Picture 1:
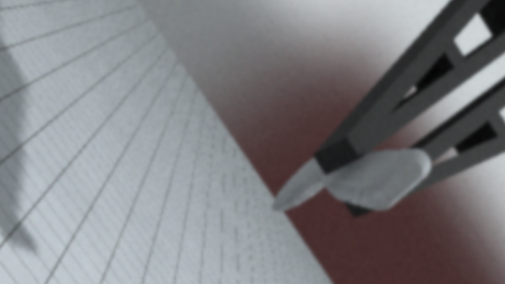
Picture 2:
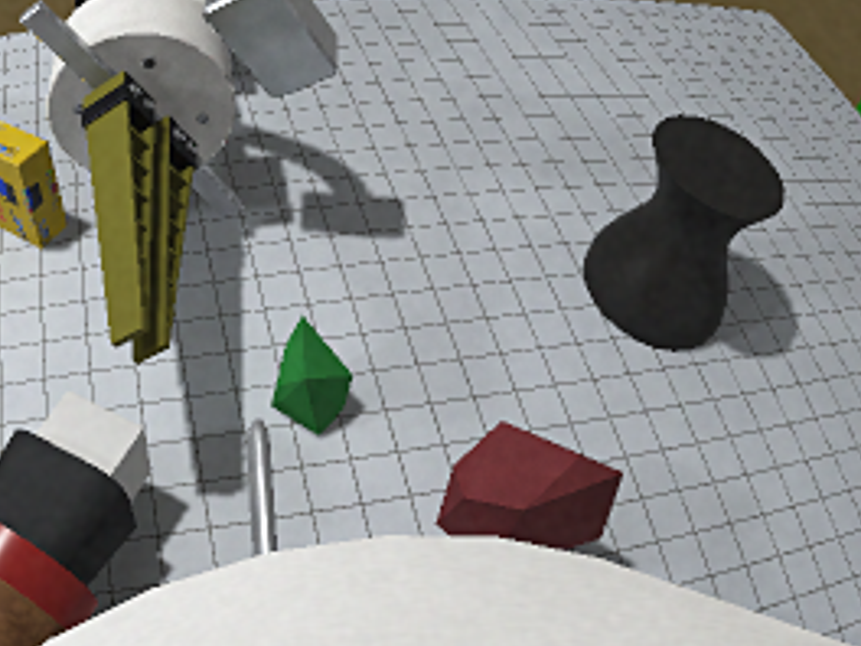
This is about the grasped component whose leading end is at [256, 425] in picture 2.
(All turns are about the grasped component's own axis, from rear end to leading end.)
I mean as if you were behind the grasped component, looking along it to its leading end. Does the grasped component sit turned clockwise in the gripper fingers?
yes

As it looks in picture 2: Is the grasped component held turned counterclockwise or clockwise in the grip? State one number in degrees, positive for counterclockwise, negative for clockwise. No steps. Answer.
-7

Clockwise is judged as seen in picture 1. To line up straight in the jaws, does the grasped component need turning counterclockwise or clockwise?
clockwise
